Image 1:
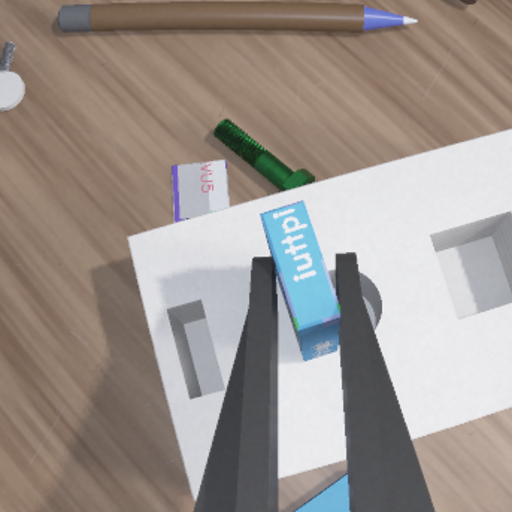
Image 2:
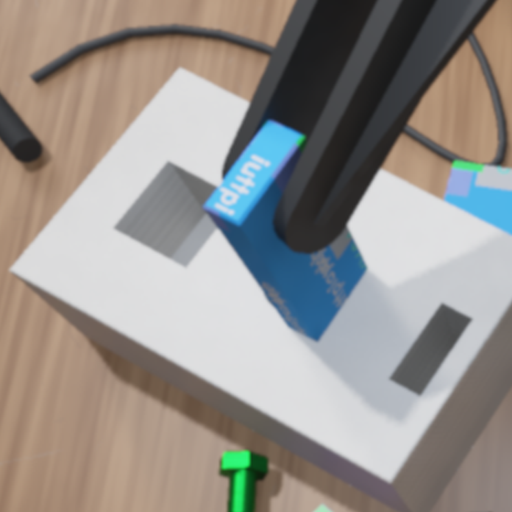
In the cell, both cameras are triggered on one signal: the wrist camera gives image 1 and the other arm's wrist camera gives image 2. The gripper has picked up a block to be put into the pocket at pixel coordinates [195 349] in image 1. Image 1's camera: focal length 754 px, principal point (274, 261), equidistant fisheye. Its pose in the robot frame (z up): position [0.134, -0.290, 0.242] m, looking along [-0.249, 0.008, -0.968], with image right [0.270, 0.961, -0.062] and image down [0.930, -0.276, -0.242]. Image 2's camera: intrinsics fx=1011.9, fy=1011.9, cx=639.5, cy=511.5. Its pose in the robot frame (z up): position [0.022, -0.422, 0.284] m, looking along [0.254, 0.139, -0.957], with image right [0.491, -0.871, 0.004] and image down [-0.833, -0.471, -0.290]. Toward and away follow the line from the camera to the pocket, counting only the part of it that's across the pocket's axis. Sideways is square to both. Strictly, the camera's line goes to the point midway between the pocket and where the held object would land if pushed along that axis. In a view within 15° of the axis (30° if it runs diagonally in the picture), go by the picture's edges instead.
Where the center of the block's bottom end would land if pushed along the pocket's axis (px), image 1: (306, 313)
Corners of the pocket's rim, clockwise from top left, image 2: (441, 302), (473, 318), (420, 396), (388, 379)
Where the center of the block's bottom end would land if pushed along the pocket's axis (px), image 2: (329, 299)
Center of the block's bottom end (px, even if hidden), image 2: (329, 298)
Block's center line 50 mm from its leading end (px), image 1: (301, 270)
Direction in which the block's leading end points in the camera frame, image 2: [0.00, 0.29, 0.96]
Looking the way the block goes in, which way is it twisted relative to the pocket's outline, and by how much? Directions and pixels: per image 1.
Counterclockwise, 2°
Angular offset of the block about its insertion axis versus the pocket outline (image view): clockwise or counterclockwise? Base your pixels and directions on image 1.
counterclockwise
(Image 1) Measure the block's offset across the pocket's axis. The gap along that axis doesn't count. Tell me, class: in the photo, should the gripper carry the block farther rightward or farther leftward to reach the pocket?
It should carry it farther leftward.
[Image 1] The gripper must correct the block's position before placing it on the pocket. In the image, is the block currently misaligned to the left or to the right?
To the right
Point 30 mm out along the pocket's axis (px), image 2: (406, 292)
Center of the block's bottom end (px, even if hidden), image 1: (306, 313)
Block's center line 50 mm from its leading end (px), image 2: (264, 188)
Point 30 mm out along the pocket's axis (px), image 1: (174, 332)
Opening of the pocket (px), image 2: (431, 348)
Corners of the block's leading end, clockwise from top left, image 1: (278, 276), (307, 267), (334, 350), (305, 359)
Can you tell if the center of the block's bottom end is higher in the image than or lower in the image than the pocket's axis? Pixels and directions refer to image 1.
Higher
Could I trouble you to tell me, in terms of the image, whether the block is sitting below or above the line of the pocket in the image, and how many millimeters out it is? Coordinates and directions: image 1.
Above, 9.7 mm
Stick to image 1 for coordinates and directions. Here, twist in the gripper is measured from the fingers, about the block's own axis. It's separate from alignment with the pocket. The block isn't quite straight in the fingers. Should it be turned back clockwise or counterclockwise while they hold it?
It should be turned back clockwise, 15 degrees.
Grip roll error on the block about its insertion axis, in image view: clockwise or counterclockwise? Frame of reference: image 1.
counterclockwise
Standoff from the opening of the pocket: 0.1 mm
